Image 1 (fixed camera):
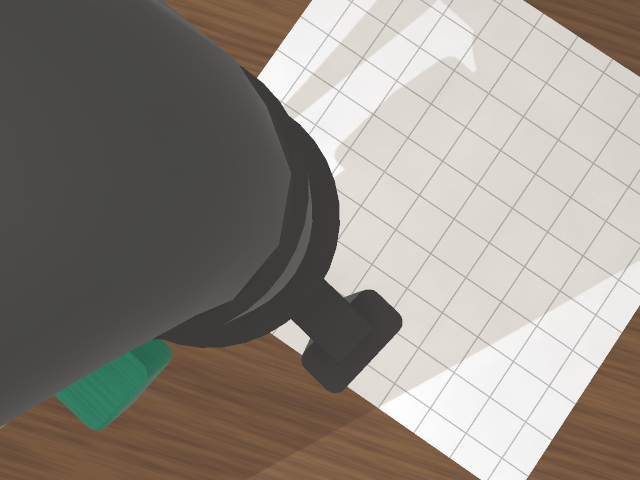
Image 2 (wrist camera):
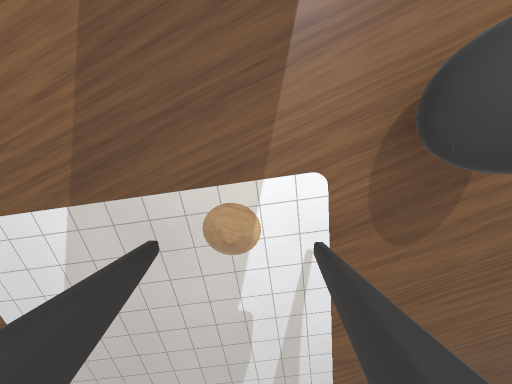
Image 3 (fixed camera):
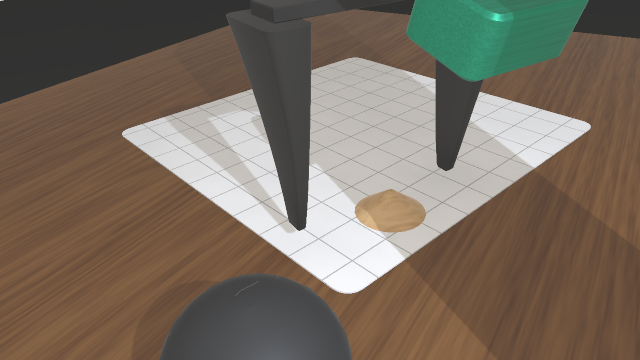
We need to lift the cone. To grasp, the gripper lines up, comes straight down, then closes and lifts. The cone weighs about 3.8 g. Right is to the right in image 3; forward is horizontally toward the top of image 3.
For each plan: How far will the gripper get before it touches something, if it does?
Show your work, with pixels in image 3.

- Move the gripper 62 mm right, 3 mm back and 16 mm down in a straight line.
Path of the gripper's tip: (377, 194) to (485, 218)
Height above the table: 9 mm to -7 mm
After 39 mm, a finger hits the table at (497, 179).
Answer: About 39 mm
